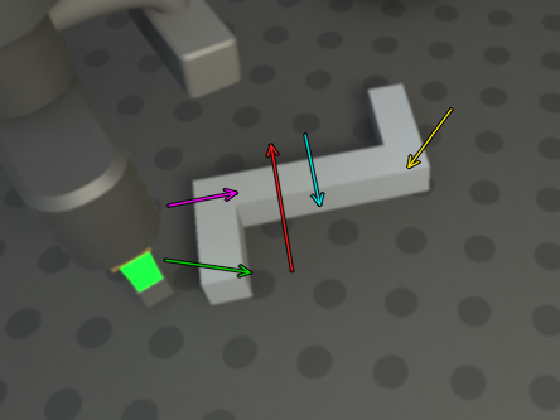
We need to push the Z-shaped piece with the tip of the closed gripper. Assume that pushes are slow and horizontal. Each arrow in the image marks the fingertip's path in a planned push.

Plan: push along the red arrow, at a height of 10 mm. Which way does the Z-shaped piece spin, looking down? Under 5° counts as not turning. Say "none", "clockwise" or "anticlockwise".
clockwise
